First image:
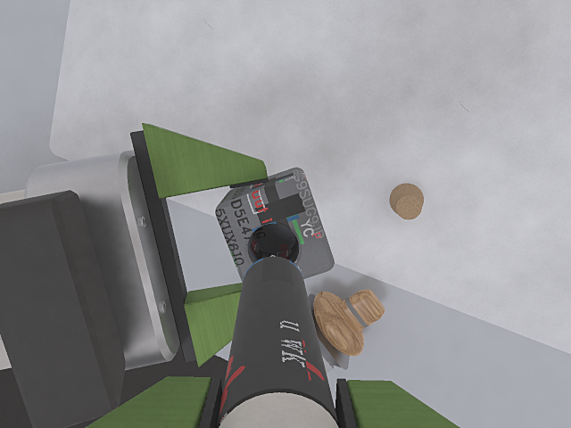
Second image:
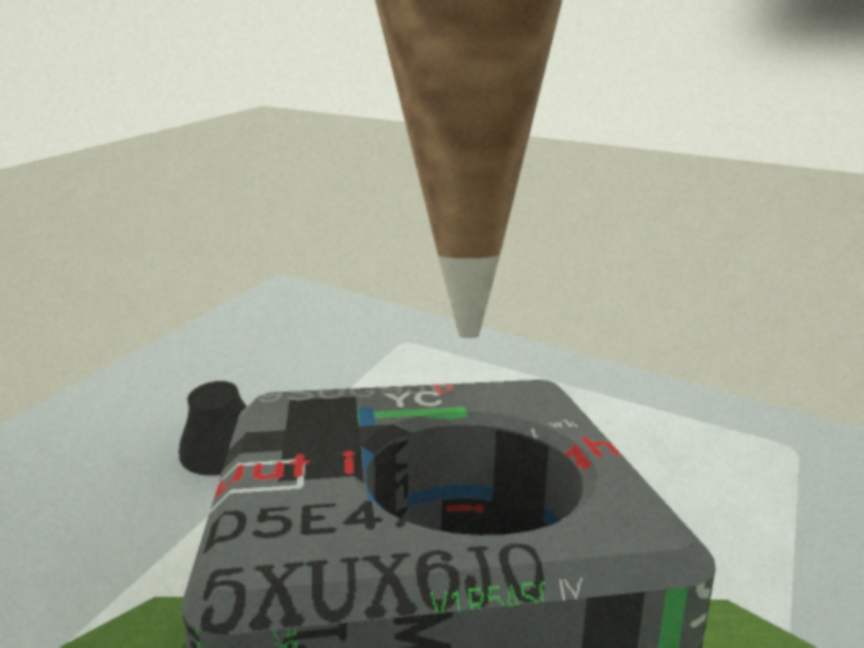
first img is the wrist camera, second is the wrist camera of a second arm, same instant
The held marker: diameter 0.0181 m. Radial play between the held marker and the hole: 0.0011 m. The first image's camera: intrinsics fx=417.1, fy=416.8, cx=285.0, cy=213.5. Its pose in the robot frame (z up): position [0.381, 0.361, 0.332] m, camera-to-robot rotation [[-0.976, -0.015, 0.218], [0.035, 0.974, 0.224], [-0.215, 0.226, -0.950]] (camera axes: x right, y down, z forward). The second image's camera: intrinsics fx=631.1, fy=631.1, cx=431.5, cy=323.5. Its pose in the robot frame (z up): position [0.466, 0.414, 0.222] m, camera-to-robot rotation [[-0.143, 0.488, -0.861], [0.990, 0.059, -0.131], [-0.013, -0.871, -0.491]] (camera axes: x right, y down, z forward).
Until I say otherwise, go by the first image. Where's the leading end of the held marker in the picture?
(272, 257)
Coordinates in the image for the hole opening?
(273, 249)
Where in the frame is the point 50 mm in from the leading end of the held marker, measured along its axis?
(274, 316)
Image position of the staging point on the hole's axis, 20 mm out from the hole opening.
(271, 267)
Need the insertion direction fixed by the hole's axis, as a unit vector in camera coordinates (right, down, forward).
[0.00, -0.22, 0.98]
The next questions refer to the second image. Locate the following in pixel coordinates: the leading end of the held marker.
(468, 335)
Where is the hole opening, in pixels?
(473, 462)
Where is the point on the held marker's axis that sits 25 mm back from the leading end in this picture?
(468, 30)
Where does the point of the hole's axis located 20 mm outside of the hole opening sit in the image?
(481, 251)
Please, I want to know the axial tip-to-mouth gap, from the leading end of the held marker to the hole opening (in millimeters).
12 mm
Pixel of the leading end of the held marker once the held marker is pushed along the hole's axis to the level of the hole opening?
(464, 460)
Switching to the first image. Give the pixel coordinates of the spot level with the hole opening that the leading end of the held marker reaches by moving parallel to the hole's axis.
(273, 247)
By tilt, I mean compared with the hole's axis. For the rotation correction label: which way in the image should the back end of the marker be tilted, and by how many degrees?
Left, 1.9°
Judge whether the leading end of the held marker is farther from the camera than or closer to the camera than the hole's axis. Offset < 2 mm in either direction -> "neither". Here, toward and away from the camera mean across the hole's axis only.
neither
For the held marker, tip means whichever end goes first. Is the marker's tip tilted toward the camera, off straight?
No.
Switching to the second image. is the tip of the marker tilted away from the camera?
no
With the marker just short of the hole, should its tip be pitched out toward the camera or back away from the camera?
Back away from the camera
